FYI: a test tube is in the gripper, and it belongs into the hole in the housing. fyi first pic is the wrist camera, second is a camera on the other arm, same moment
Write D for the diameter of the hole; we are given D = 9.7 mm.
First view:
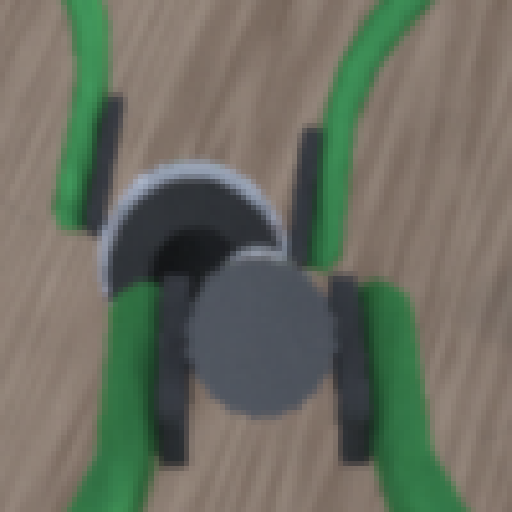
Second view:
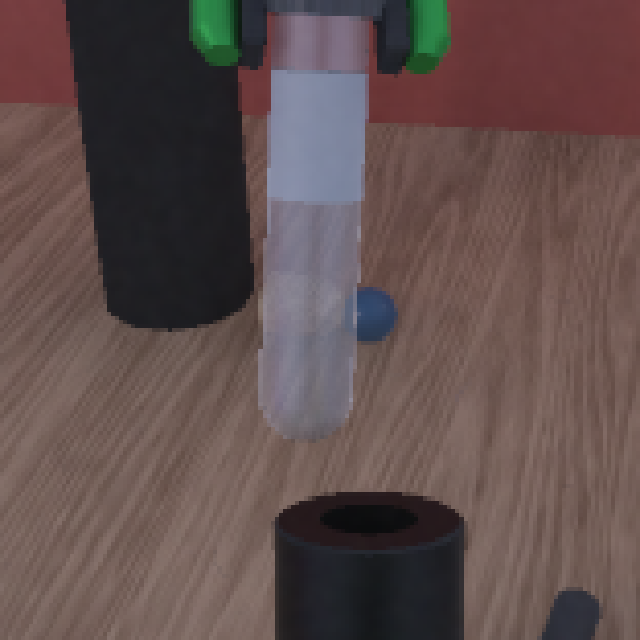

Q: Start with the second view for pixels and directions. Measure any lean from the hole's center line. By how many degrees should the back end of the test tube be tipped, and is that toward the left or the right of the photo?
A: 3°, toward the left.

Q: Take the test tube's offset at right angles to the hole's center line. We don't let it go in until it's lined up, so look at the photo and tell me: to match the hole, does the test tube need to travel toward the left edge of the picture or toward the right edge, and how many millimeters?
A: Toward the right edge, 6.4 mm

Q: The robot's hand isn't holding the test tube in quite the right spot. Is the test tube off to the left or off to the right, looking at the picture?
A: It's off to the left.
